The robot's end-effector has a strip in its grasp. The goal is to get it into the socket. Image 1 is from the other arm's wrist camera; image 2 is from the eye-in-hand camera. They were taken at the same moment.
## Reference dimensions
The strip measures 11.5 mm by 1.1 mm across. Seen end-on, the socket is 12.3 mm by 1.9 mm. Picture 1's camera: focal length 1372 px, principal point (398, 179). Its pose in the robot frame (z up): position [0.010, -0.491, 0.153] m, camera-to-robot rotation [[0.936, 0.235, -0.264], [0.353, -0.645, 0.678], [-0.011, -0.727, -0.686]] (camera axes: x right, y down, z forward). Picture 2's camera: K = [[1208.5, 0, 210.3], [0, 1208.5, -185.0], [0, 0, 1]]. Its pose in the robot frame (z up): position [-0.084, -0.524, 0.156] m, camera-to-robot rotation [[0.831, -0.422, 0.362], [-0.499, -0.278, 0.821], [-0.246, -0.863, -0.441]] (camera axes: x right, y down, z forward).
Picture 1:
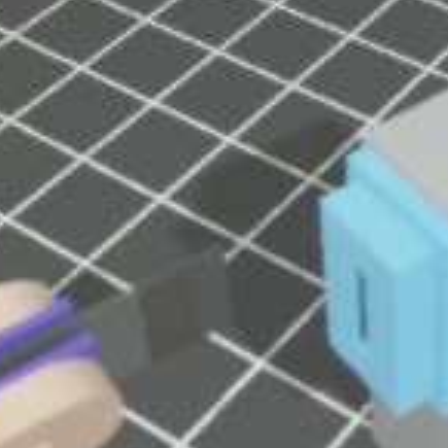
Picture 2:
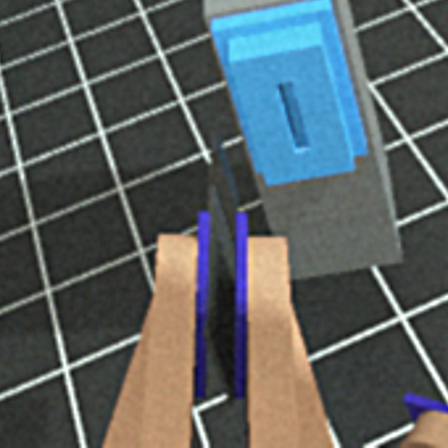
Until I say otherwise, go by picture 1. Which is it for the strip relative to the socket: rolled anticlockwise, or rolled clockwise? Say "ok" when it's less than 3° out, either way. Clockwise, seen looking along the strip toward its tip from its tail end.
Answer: ok
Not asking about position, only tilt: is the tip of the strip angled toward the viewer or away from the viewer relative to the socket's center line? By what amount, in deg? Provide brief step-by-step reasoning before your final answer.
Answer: Tip at (225, 283)
10 mm back along its center line: (143, 326)
If it were straight, that would be at (144, 327)
The difference has a component of 0.3 px toward the viewer
At about 2.36 px/mm, that's 0.3 / 2.36 = 0.1 mm
Its tail end leans asin(0.1 / 10) = 1° that way, so its tip points away from the viewer
=> Away, 1°
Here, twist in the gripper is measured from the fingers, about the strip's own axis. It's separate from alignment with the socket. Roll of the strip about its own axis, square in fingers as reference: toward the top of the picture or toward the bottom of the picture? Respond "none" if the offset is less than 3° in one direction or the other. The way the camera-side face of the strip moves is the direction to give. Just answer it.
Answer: Up
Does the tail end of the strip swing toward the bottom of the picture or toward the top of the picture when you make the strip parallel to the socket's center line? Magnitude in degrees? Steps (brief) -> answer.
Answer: Tip at (225, 283)
10 mm back along its center line: (143, 326)
If it were straight, that would be at (144, 327)
The difference has a component of 1.7 px toward the top of the picture
At about 9.63 px/mm, that's 1.7 / 9.63 = 0.2 mm
Its tail end leans asin(0.2 / 10) = 1° that way, so its tip points toward the bottom of the picture
=> Down, 1°
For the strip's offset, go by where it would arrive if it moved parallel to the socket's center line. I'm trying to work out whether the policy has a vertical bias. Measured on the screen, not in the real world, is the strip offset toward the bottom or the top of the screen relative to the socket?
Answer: Top
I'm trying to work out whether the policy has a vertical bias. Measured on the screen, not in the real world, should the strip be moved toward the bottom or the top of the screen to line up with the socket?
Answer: Bottom
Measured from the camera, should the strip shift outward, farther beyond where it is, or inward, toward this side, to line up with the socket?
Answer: Inward
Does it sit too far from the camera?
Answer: Yes.
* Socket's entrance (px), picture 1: (360, 310)
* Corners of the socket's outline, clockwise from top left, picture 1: (353, 267), (363, 277), (367, 352), (357, 342)
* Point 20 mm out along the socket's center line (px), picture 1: (202, 401)
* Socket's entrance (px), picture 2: (293, 117)
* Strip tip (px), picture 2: (224, 163)
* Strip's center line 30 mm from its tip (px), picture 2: (220, 351)
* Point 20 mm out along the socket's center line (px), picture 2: (300, 224)
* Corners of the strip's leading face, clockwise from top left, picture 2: (210, 131), (218, 129), (239, 194), (231, 195)
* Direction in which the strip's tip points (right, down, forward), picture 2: [0.03, -0.44, 0.90]
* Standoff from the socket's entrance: 11.1 mm
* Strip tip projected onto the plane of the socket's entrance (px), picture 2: (225, 107)
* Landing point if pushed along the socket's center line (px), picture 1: (311, 238)
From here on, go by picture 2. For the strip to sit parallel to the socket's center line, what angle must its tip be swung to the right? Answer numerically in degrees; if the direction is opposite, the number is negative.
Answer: -1
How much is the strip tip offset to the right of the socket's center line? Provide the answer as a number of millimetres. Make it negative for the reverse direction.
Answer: -9.6
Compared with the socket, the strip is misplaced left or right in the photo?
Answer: Left
